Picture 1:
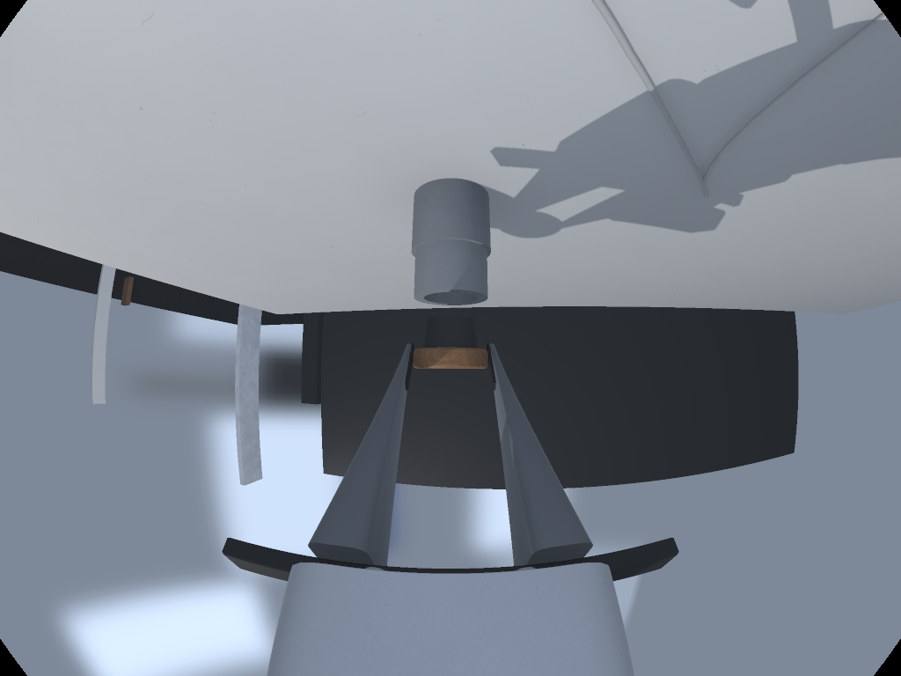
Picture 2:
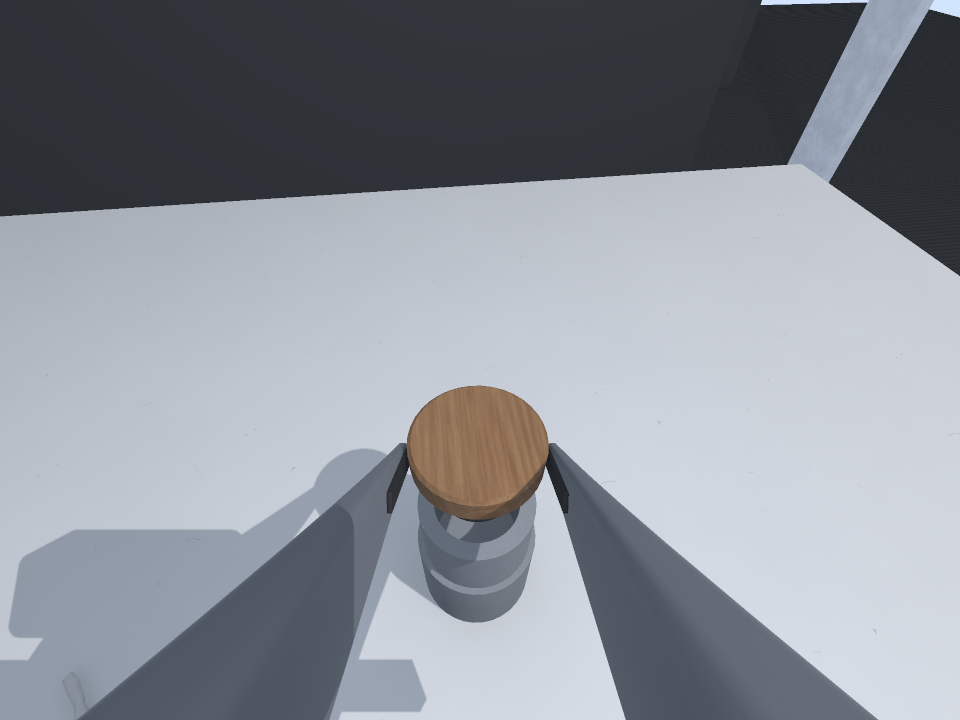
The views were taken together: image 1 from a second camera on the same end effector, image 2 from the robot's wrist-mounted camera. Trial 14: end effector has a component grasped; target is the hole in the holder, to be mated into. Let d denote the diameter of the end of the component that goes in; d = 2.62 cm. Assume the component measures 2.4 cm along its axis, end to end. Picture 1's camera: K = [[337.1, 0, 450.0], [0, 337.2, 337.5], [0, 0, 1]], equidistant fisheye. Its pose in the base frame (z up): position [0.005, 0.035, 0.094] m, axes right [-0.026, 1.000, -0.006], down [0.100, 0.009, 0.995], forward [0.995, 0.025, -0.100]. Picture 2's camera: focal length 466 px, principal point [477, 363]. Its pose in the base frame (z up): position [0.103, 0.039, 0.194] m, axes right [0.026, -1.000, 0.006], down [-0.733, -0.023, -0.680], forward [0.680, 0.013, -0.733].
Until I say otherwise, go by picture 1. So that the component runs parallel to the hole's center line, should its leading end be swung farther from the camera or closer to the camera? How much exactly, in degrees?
0°
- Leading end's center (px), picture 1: [450, 319]
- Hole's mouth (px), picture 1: [450, 298]
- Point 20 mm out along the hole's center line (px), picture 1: [450, 337]
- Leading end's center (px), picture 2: [477, 483]
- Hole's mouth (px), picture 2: [477, 499]
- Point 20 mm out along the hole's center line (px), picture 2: [477, 466]
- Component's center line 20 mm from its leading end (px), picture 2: [477, 446]
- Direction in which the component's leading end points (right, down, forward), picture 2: [-0.01, 0.68, 0.73]
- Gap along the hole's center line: 10.8 mm
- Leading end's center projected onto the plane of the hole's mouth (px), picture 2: [476, 500]
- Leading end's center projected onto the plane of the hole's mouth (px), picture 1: [450, 298]
